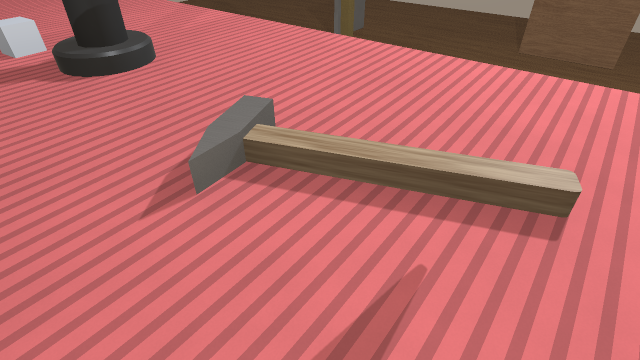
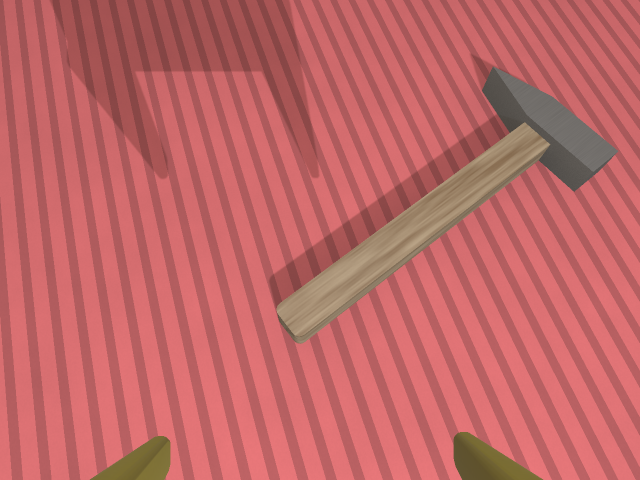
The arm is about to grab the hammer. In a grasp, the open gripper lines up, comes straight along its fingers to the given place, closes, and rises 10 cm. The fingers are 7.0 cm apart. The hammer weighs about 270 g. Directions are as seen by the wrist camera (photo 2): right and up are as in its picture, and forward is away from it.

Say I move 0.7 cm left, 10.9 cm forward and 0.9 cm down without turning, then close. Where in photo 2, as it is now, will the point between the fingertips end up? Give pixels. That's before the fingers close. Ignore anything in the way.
(300, 372)

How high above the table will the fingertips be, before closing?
1.1 cm

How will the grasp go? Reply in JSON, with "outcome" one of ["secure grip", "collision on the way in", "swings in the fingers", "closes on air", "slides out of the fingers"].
{"outcome": "closes on air"}

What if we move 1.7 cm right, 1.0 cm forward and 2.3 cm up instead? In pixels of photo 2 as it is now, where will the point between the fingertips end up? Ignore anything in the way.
(376, 350)

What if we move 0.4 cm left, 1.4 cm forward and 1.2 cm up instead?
(300, 385)

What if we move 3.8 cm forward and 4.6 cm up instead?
(314, 257)

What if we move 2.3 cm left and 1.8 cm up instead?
(219, 379)

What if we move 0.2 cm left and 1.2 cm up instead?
(304, 402)
